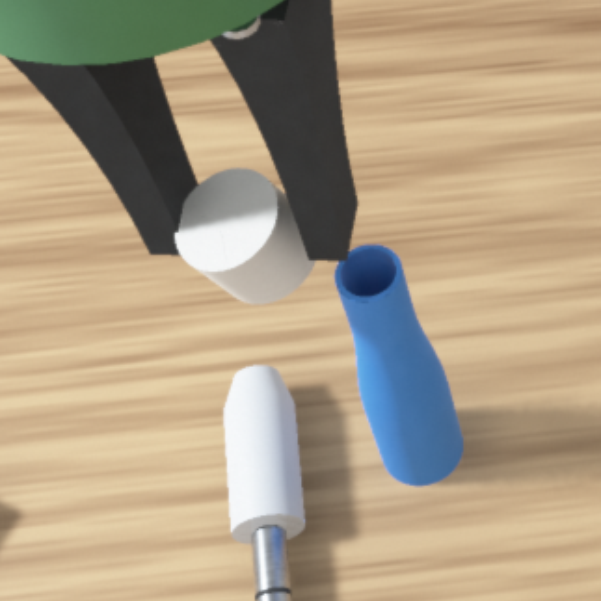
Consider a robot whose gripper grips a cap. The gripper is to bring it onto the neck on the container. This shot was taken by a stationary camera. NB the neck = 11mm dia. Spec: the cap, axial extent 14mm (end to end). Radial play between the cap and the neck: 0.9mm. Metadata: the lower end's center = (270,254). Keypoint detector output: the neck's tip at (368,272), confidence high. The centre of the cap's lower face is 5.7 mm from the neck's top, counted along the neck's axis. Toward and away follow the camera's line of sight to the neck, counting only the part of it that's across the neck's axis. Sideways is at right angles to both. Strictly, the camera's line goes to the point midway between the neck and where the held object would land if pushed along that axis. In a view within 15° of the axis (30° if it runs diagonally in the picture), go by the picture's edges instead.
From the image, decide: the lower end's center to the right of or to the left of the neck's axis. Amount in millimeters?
Left, 13.4 mm
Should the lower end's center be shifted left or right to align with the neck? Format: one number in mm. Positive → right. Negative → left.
+13.4
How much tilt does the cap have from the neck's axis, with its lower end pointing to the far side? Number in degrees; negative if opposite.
+0.3
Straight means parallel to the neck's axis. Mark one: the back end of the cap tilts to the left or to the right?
left
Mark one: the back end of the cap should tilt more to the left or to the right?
right
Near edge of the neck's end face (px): (378,299)
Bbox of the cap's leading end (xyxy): [221, 204, 320, 304]
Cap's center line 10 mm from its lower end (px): (239,229)
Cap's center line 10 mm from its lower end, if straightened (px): (257,221)
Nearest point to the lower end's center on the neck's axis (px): (362,254)
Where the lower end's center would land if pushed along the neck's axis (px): (277,272)
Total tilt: 17.4°
